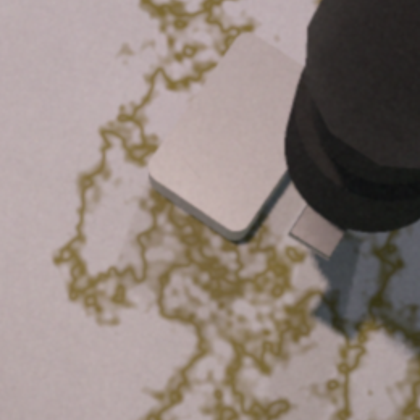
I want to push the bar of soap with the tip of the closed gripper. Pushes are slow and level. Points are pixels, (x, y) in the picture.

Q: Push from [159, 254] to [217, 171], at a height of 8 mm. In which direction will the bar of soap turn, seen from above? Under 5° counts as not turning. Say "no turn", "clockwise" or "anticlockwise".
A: no turn

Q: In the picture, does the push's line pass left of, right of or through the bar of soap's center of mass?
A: Through it

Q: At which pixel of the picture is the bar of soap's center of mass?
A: [241, 136]
